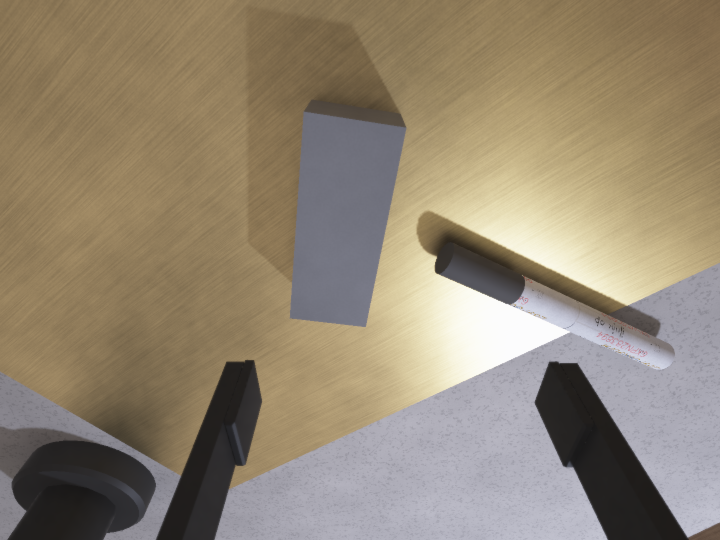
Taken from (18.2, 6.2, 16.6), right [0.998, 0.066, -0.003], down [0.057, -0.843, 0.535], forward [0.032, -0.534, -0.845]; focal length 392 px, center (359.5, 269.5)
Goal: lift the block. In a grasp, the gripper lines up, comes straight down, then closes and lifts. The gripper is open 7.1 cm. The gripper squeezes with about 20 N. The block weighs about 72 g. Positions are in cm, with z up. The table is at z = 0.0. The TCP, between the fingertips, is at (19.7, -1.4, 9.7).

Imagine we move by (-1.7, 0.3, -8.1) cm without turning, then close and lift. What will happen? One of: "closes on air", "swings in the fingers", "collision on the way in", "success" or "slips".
success

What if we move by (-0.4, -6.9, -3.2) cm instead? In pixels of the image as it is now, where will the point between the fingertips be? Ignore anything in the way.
(362, 437)

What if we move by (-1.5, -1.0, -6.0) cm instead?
(346, 278)

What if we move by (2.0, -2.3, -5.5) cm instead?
(431, 317)

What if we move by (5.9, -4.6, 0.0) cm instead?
(564, 489)
